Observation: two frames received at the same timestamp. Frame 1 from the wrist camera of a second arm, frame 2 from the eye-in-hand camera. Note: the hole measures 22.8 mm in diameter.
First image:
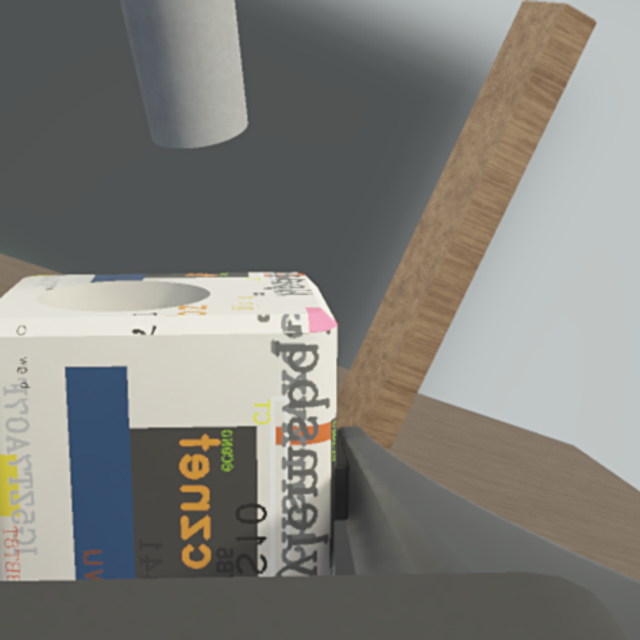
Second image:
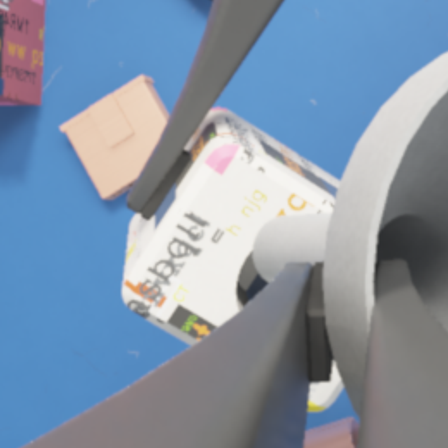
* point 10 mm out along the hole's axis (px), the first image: [121, 218]
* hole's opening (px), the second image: [299, 289]
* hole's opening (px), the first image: [124, 295]
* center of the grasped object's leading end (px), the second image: [285, 251]
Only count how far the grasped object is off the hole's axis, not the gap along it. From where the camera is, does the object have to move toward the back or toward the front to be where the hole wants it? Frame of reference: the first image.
back
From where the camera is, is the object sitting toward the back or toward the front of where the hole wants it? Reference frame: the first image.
front
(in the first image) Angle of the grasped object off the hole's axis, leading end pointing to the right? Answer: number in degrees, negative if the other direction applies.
9
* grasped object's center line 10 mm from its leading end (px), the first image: [185, 46]
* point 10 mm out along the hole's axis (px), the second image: [305, 304]
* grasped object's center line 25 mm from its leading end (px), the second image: [350, 256]
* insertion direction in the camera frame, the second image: [-0.20, -0.15, 0.97]
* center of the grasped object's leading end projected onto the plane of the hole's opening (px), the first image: [202, 305]
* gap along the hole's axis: 21.3 mm
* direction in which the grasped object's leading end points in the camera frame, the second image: [-0.48, 0.04, 0.88]
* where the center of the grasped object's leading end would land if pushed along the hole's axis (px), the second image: [275, 222]
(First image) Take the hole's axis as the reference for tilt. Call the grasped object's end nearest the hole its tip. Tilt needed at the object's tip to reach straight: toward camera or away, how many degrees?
Toward, 18°
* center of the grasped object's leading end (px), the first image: [199, 129]
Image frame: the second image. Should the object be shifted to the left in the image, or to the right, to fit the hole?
It should be shifted to the right.
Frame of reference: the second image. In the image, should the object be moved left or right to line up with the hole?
Right
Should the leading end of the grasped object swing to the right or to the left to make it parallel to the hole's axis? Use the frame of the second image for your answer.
right
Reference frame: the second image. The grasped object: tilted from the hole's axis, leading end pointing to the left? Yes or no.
yes
